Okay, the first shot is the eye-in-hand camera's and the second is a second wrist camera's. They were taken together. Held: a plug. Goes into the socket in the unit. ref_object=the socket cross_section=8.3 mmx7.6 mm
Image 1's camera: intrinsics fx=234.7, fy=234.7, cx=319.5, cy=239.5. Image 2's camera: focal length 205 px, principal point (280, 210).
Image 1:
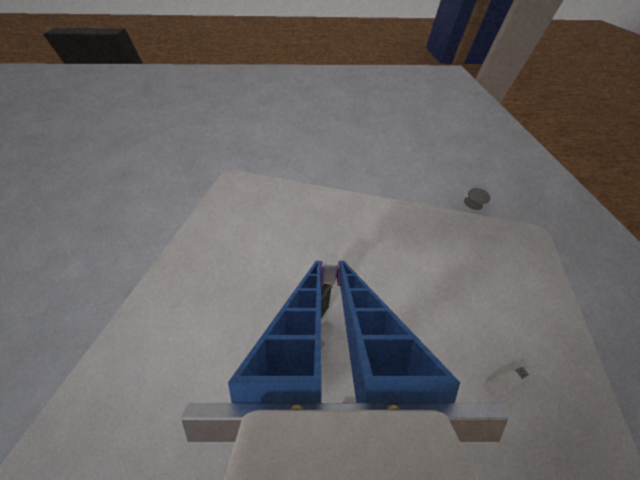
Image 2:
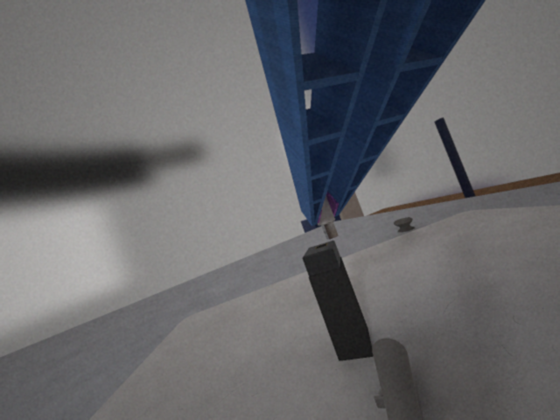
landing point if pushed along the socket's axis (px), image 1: (328, 285)
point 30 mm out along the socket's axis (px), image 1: (318, 269)

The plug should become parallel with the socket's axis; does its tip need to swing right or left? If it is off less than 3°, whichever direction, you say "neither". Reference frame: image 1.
neither
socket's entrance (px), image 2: (321, 246)

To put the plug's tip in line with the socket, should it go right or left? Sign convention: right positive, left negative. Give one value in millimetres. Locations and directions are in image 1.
-10.4

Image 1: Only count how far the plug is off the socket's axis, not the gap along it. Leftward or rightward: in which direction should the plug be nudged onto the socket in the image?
Leftward
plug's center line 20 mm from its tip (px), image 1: (329, 274)
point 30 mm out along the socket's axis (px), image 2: (307, 208)
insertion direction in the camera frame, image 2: [0.34, 0.94, -0.04]

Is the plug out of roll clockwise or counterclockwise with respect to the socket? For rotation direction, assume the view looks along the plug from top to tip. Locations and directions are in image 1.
counterclockwise
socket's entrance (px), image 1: (317, 284)
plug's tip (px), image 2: (332, 237)
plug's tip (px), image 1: (328, 283)
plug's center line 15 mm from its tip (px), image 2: (325, 219)
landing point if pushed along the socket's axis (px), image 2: (333, 241)
